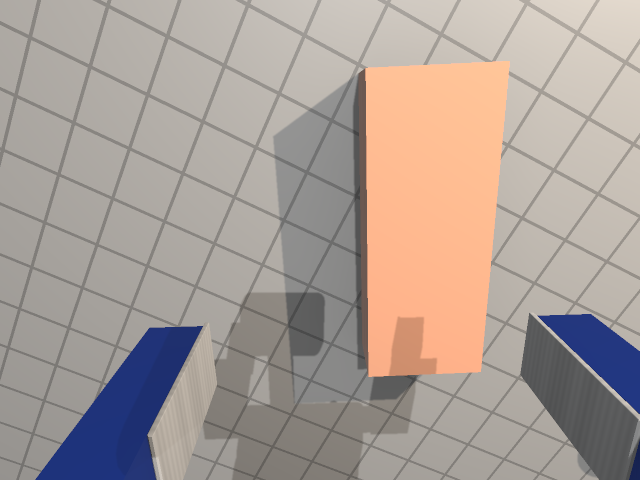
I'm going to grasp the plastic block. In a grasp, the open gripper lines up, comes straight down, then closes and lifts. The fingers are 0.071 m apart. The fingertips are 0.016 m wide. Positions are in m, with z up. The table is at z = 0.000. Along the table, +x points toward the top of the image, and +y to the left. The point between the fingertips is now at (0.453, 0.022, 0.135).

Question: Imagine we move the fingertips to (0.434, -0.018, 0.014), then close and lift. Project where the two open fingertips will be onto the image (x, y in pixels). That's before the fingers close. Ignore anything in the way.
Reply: (348, 252) and (483, 247)

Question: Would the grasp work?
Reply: Yes
